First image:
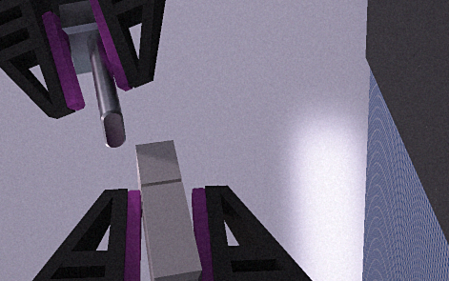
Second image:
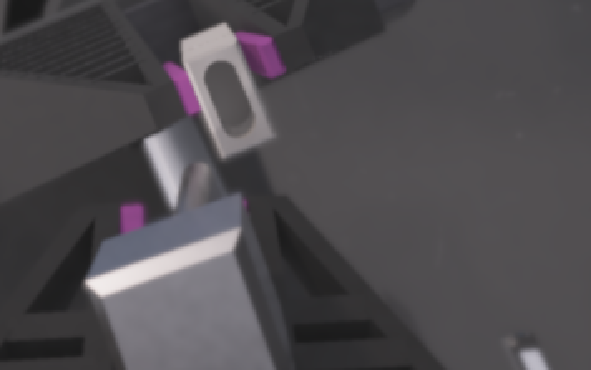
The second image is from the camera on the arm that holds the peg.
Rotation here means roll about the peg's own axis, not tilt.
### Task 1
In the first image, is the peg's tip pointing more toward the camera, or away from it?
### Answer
toward
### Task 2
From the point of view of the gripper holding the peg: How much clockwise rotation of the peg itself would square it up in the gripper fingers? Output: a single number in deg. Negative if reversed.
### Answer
17
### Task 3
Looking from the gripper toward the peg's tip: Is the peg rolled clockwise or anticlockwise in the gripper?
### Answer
anticlockwise
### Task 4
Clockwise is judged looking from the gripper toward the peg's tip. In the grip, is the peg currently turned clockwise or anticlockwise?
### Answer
anticlockwise
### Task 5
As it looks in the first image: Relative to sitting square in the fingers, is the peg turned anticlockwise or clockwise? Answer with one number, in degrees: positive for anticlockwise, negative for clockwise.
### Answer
-17
